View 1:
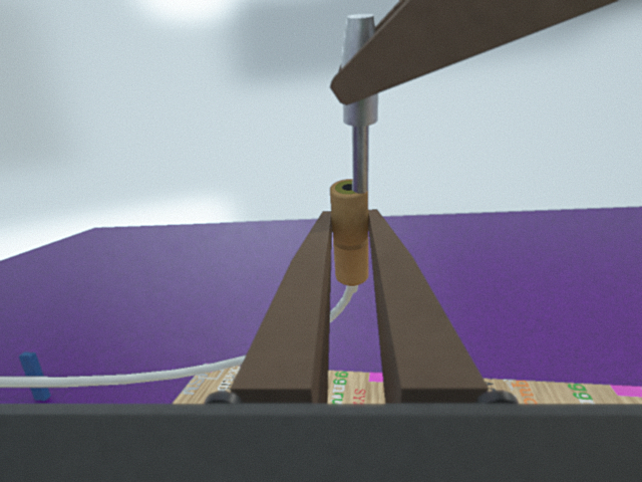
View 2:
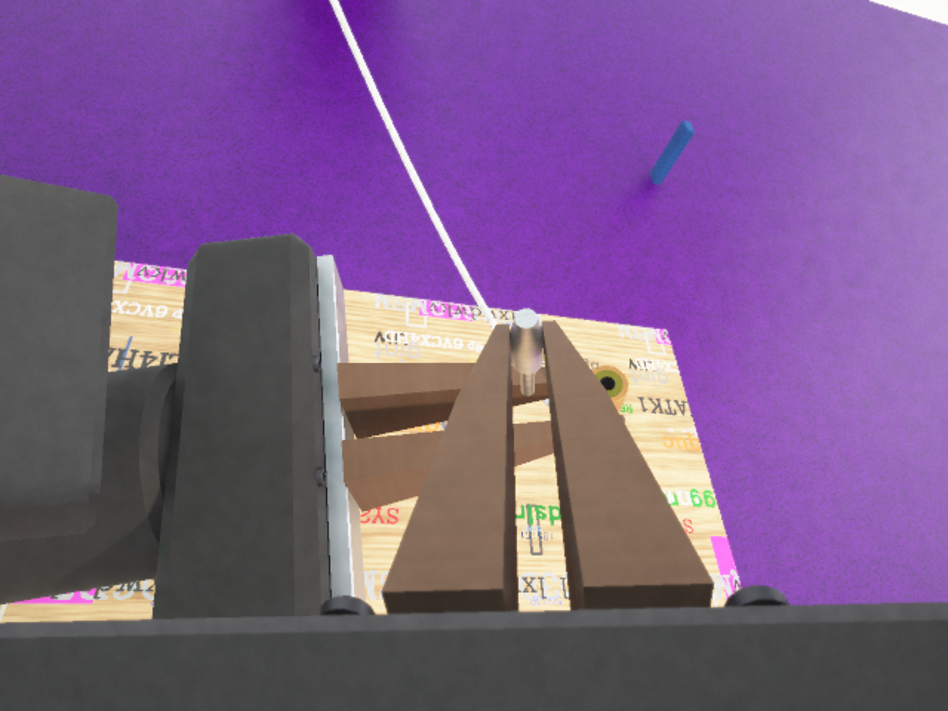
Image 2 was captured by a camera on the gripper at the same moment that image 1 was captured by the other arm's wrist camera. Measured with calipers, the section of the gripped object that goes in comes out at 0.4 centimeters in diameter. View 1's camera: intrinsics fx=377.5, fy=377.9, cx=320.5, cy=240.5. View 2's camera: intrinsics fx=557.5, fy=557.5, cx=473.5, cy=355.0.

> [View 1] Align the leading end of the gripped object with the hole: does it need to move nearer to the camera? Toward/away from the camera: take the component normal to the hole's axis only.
No
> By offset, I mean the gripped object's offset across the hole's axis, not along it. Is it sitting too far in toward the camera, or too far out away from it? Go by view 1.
Too far in toward the camera
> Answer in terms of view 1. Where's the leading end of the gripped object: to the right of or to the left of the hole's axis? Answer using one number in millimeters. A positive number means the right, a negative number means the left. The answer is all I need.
3.3
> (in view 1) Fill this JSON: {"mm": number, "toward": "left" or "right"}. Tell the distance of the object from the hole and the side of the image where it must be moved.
{"mm": 3.3, "toward": "left"}
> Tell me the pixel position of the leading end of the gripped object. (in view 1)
[360, 191]
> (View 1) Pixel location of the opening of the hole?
[348, 187]
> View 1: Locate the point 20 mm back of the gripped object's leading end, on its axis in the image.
[360, 111]
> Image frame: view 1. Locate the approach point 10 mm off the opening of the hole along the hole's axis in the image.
[347, 158]
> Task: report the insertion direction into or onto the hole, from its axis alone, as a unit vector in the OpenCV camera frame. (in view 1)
[0.07, 0.80, 0.59]
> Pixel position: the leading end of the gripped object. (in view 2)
[527, 390]
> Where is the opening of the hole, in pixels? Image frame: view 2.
[607, 383]
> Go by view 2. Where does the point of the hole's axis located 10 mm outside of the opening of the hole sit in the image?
[612, 368]
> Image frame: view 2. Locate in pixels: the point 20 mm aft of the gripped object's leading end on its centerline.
[526, 356]
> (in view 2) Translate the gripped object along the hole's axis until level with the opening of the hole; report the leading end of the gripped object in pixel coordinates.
[527, 407]
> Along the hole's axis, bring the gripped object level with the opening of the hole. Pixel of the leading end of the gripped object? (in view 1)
[361, 231]
